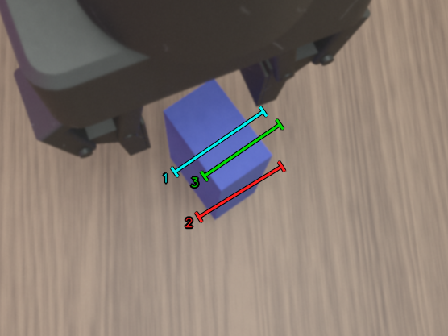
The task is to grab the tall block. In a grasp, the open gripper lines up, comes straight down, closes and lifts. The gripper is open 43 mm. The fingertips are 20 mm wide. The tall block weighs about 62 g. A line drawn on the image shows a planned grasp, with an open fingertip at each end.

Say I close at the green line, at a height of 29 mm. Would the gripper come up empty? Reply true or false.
true
